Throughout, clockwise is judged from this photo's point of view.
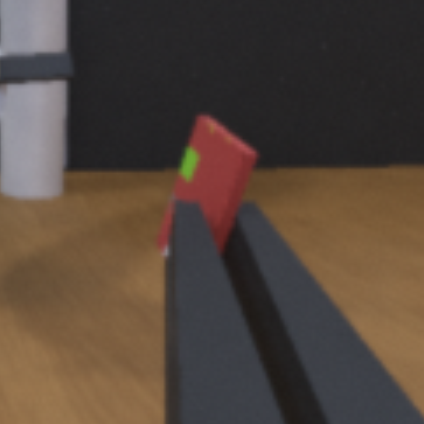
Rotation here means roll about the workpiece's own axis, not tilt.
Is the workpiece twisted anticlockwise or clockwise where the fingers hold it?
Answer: clockwise
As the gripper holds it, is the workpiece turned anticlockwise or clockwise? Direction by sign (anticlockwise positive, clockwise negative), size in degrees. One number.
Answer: -14
